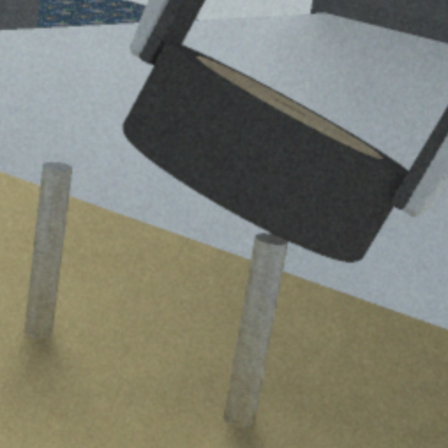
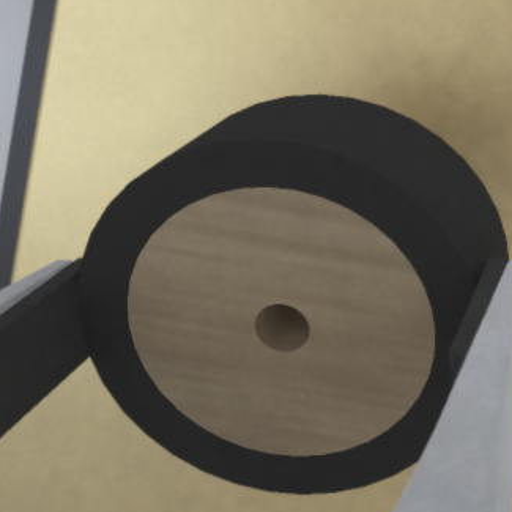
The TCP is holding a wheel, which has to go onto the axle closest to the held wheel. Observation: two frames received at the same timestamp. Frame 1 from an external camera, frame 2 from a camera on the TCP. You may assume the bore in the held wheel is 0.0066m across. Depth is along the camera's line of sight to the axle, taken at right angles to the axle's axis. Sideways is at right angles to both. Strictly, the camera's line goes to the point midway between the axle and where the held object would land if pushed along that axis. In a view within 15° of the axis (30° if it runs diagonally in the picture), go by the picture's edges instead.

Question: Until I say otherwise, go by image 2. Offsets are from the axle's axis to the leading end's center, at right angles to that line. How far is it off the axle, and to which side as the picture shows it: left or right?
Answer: 1.0 mm to the right

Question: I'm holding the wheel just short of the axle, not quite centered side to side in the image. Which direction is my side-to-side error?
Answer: Rightward.

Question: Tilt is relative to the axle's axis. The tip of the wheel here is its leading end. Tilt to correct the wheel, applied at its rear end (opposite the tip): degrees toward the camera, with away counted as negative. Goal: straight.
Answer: 19°

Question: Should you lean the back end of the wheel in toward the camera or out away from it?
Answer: toward

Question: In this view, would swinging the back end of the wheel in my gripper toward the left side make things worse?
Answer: Yes

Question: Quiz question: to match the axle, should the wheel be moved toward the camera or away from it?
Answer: Away from it

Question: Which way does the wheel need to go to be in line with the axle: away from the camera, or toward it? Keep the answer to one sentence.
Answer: It needs to go away from the camera.

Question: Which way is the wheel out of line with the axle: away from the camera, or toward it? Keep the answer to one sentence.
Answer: It is out of line toward the camera.
